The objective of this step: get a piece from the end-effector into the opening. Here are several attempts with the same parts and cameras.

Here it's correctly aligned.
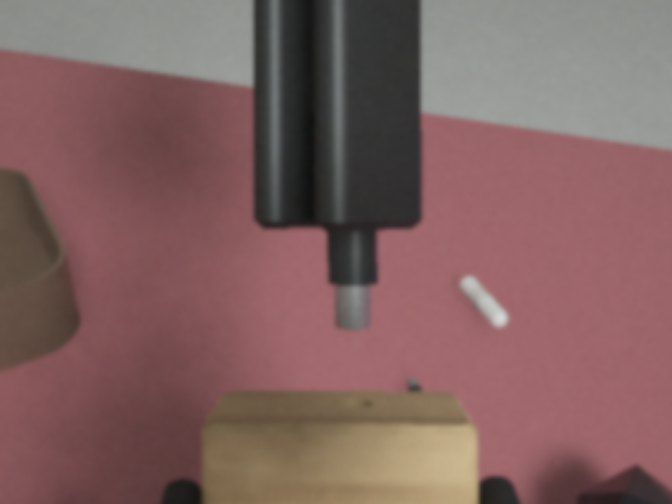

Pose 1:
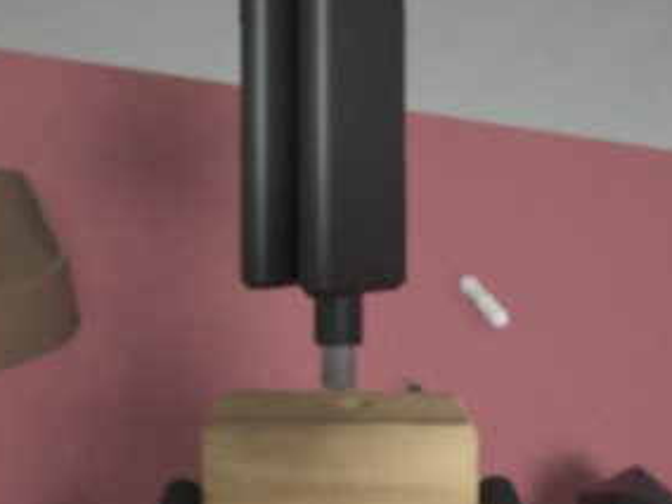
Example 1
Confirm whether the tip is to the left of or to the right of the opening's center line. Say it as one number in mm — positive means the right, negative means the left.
-1.9
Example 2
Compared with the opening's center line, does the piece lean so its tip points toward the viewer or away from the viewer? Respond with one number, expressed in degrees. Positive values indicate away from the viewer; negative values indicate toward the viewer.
0.0
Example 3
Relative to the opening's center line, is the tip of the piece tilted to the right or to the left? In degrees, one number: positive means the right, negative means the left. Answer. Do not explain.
0.0
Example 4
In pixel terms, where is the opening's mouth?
(353, 403)

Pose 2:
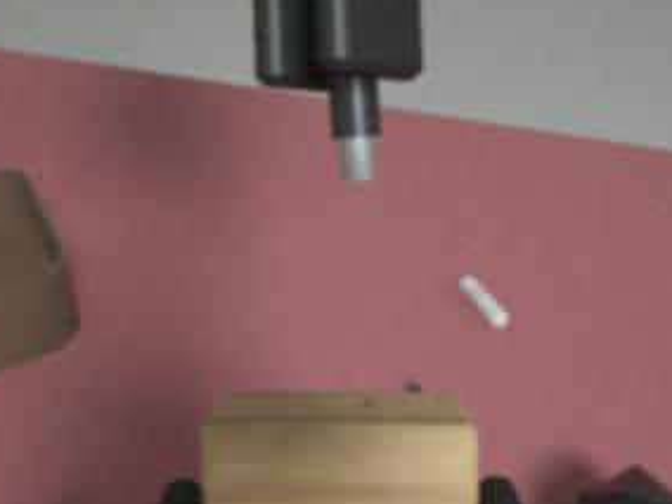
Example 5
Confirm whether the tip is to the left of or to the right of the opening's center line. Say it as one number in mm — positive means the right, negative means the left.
1.1
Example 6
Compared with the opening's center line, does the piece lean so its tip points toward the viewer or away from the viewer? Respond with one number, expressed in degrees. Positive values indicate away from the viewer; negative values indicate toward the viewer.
4.1
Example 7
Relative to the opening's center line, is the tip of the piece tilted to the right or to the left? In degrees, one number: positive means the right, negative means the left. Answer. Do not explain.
4.0
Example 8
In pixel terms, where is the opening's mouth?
(353, 403)

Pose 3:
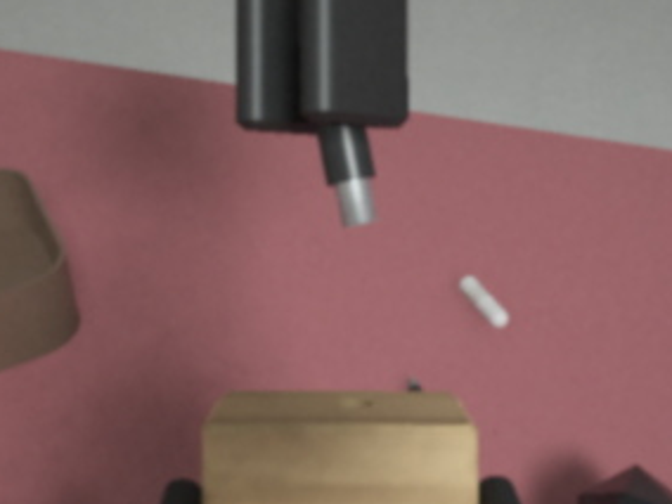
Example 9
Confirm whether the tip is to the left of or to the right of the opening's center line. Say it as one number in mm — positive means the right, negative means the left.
1.0
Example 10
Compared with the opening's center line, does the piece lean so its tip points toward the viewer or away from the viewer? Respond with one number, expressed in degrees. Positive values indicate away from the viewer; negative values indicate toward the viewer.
-1.9
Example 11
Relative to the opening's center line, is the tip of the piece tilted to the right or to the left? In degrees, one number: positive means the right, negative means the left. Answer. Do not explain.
10.9
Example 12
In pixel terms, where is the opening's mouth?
(353, 403)

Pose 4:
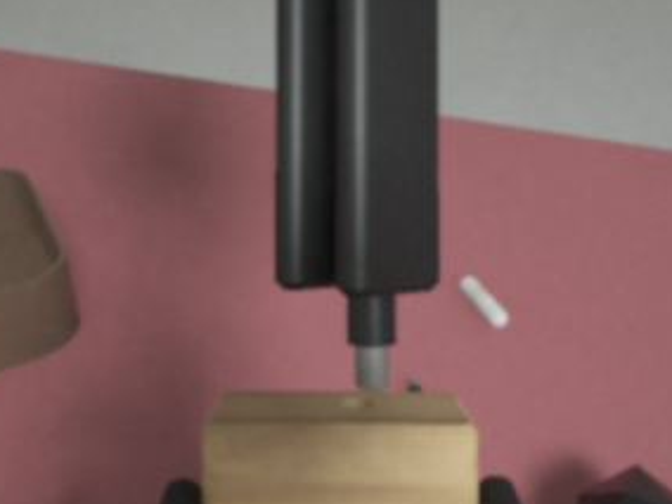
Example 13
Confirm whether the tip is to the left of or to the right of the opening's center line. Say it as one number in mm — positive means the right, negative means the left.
2.6
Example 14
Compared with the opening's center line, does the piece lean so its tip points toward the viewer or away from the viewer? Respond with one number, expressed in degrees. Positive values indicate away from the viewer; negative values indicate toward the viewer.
-0.8
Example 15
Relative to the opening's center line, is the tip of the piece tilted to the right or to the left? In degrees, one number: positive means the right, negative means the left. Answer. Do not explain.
0.8
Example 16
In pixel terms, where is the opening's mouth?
(353, 403)

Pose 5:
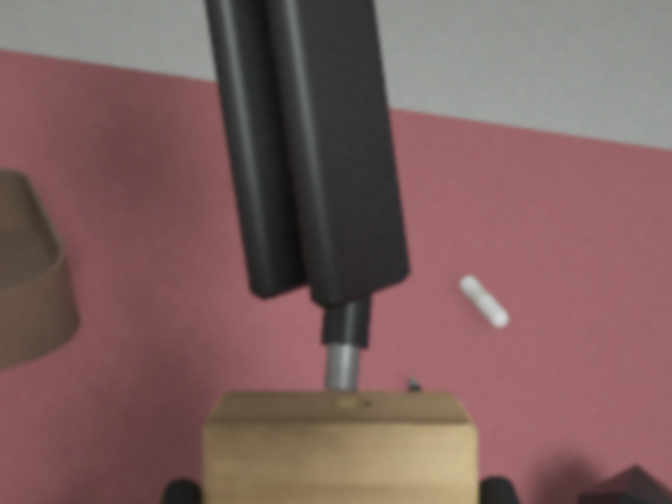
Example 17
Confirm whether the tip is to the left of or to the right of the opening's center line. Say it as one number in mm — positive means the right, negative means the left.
-1.7
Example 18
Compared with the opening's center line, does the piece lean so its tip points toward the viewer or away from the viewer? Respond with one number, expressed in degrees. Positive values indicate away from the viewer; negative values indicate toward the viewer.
-16.1
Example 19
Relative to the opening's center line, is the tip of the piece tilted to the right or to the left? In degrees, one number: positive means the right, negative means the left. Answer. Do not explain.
-5.2
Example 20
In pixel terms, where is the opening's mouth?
(353, 403)

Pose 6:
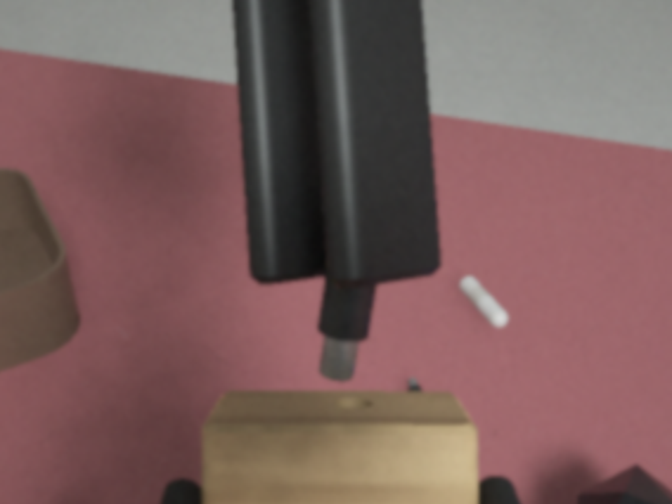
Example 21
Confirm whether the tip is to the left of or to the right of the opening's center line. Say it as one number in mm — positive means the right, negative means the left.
-2.2
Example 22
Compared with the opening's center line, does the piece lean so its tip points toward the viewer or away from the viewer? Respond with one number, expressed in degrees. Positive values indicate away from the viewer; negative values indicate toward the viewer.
10.3
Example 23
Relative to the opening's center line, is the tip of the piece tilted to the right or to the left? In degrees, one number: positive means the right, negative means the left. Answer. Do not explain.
-9.0
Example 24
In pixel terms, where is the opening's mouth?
(353, 403)

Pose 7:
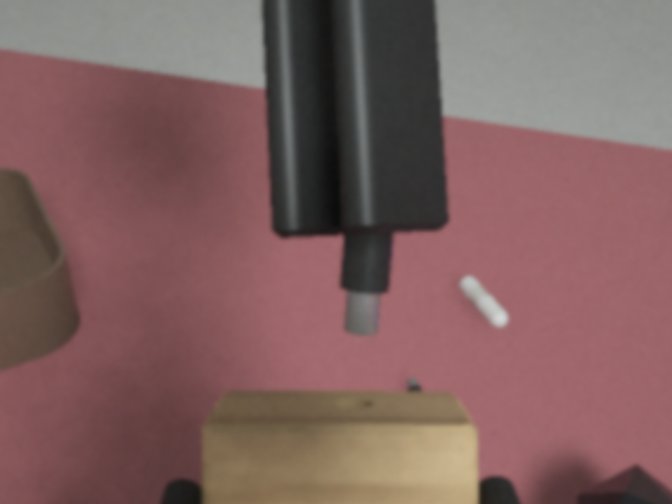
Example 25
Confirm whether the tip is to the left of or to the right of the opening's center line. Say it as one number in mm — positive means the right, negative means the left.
1.0
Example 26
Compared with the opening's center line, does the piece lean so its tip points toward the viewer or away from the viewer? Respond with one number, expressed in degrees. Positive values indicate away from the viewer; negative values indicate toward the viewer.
4.8
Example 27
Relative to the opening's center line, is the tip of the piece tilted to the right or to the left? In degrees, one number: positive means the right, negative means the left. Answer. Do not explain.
-5.1
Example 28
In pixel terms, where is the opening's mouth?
(353, 403)
